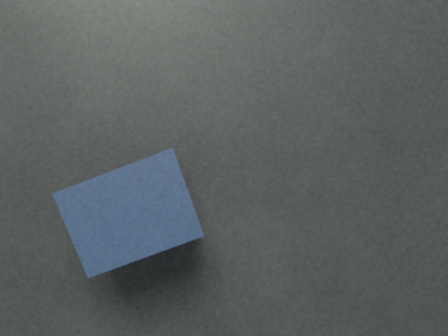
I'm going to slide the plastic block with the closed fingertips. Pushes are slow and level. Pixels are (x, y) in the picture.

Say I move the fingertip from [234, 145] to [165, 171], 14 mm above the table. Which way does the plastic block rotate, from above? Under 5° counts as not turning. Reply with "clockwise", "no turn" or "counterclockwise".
counterclockwise
